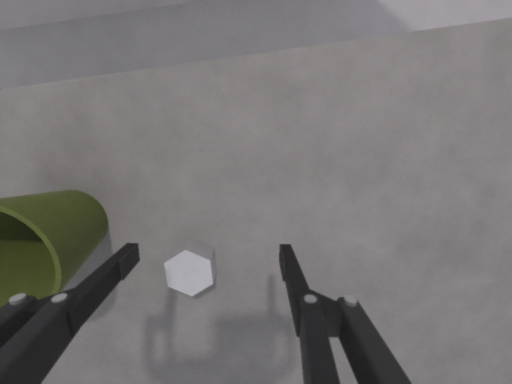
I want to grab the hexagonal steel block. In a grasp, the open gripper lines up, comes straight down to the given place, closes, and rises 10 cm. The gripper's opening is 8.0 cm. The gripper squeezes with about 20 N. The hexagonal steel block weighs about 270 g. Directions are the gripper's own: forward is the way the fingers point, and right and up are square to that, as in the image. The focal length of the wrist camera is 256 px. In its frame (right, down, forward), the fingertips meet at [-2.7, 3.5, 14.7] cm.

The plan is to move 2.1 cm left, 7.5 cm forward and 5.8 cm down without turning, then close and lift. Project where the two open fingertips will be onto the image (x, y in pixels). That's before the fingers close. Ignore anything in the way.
[157, 269] and [245, 270]

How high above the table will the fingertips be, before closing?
1.5 cm

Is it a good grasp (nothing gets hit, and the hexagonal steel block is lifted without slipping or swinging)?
Yes

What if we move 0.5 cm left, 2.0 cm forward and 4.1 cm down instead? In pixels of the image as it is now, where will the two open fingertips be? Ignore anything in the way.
[150, 292] and [267, 293]

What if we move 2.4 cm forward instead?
[154, 234] and [275, 235]

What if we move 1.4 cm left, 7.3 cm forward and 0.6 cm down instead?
[159, 216] and [253, 217]

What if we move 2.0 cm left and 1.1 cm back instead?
[92, 260] and [243, 262]
